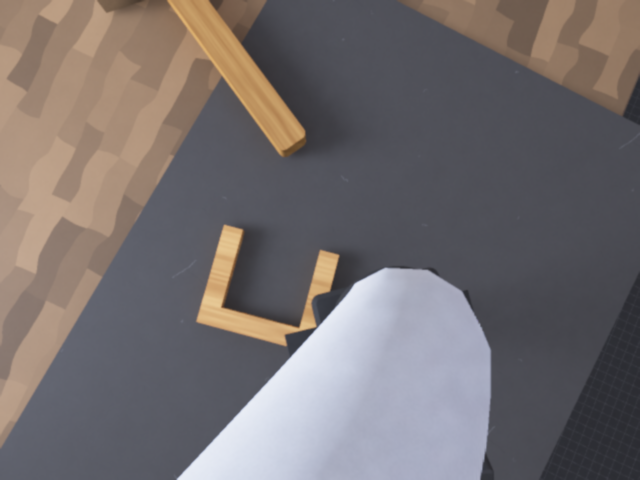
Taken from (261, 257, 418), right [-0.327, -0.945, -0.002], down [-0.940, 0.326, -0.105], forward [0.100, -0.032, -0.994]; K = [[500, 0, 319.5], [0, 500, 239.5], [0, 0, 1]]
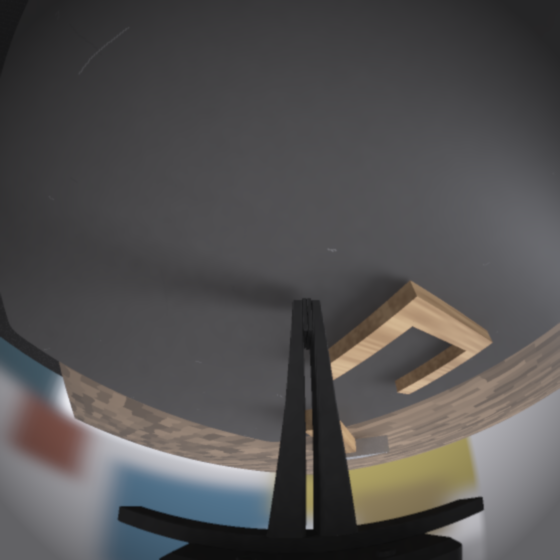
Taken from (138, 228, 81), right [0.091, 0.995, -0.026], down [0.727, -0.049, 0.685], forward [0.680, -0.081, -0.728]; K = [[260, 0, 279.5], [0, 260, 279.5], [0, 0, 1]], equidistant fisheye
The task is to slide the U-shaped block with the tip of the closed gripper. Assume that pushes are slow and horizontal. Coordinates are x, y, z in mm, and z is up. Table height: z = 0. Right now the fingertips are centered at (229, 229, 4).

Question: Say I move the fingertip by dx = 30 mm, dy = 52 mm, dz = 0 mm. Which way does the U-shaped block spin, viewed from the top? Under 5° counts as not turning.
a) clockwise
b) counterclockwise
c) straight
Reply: c

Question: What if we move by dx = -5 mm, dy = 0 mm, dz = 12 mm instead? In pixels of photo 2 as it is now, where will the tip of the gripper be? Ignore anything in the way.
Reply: (306, 322)

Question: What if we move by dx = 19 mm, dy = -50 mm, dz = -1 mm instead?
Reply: (212, 333)

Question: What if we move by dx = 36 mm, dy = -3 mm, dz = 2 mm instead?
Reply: (300, 353)

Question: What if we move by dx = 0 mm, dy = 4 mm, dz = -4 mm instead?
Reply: (314, 302)
